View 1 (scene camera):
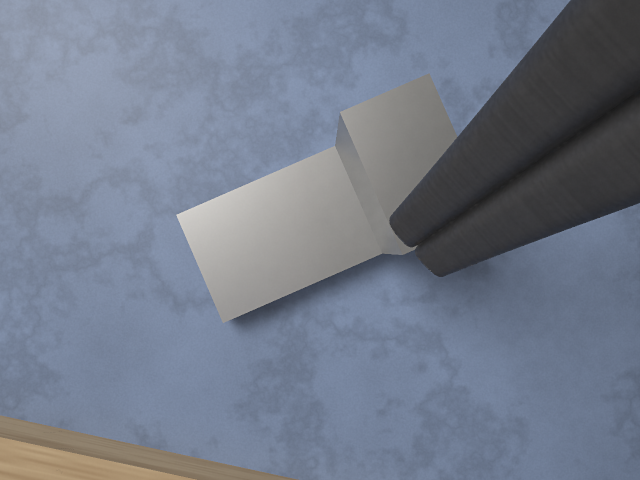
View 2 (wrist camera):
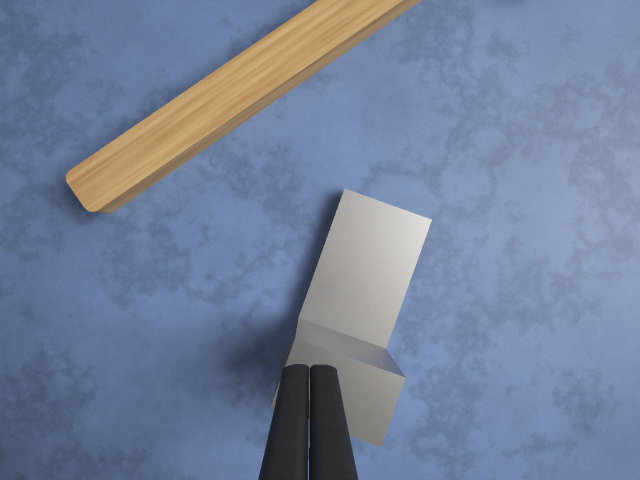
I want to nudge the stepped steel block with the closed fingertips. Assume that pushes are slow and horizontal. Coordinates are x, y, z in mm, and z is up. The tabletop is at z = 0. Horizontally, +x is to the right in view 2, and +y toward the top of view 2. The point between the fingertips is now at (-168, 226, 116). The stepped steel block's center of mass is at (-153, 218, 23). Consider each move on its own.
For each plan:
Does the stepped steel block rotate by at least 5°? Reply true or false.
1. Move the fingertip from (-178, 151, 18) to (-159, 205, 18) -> false
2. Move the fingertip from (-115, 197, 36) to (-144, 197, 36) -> true
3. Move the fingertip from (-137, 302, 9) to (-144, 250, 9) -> false
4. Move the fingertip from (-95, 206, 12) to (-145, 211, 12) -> true
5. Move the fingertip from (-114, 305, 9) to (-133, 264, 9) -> false
